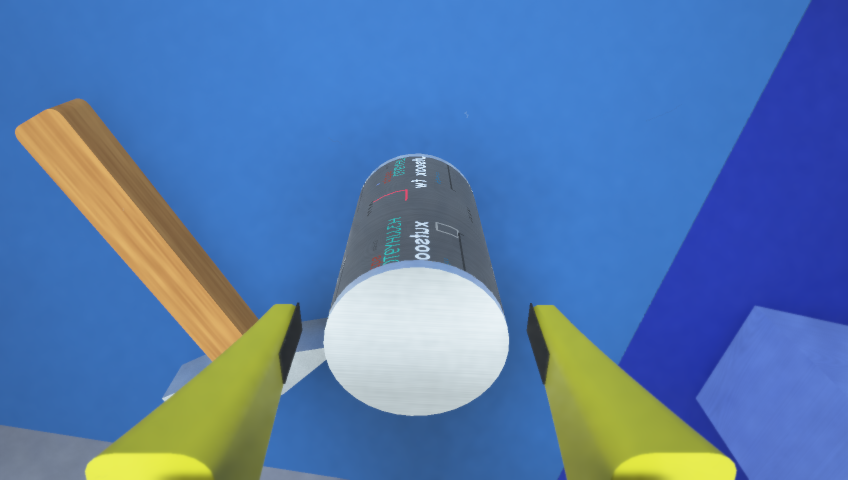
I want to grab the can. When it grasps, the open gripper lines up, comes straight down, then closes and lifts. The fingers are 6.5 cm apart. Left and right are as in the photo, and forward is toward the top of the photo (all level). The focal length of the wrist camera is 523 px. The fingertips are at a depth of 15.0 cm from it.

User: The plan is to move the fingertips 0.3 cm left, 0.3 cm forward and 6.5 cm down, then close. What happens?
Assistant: It slips out as the fingers close.

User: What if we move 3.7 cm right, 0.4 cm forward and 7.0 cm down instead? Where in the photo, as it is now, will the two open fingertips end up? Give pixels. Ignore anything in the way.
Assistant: (427, 206) and (588, 207)

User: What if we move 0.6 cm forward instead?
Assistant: (298, 299) and (529, 299)

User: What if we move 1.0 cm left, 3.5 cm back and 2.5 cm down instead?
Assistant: (296, 355) and (478, 356)

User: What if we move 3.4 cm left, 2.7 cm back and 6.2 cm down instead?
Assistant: (255, 282) and (412, 283)

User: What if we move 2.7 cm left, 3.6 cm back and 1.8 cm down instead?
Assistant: (243, 372) and (430, 372)

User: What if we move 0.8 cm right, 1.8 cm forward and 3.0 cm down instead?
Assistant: (337, 216) and (539, 218)

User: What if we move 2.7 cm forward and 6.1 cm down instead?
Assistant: (325, 157) and (503, 159)
